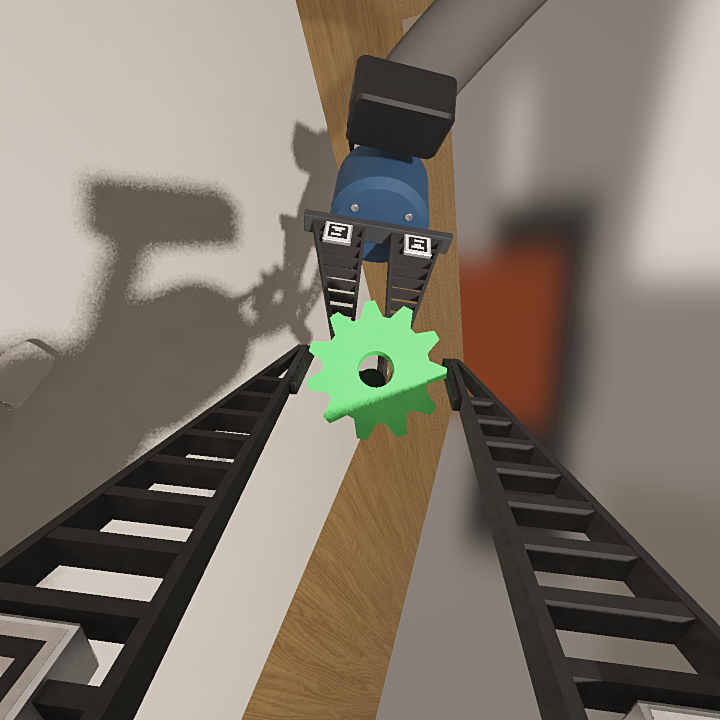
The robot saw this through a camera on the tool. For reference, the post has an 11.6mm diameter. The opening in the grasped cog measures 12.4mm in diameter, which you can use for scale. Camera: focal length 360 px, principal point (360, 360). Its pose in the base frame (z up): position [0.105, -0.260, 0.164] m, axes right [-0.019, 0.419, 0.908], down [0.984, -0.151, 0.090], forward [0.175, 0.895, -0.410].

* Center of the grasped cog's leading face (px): (375, 371)
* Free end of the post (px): (371, 382)
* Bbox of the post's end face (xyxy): [356, 368, 385, 397]
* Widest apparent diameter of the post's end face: 29 px
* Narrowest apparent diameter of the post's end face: 29 px
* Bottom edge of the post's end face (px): (371, 397)
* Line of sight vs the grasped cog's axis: 5 degrees
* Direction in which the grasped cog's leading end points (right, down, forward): [0.04, 0.11, 0.99]
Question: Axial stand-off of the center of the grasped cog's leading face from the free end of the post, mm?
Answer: Hard to tell when looking along the axis: probably 4 to 19 mm. A side view would help.
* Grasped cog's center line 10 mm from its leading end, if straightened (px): (379, 370)
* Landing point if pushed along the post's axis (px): (372, 373)
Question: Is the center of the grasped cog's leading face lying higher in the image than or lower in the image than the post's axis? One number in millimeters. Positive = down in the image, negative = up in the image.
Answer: -3.6
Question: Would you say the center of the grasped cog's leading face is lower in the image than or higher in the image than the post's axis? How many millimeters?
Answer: 3.6 mm higher
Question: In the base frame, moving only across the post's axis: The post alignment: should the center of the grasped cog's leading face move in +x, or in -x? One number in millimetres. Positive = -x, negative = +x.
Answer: -3.5
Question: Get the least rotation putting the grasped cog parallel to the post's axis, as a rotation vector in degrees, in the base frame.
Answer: [-6, 2, 0]
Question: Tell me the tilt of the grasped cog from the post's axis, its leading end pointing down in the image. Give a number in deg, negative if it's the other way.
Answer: 1
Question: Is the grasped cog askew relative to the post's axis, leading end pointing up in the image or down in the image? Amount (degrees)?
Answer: 1 degree down
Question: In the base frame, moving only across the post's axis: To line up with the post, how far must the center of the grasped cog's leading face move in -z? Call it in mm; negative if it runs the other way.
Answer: -0.1
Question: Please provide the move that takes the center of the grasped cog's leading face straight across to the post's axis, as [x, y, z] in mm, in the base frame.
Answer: [3.5, -1.1, 0.1]
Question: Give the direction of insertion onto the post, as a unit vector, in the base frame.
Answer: [0.27, 0.84, -0.47]
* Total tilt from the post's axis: 7 degrees
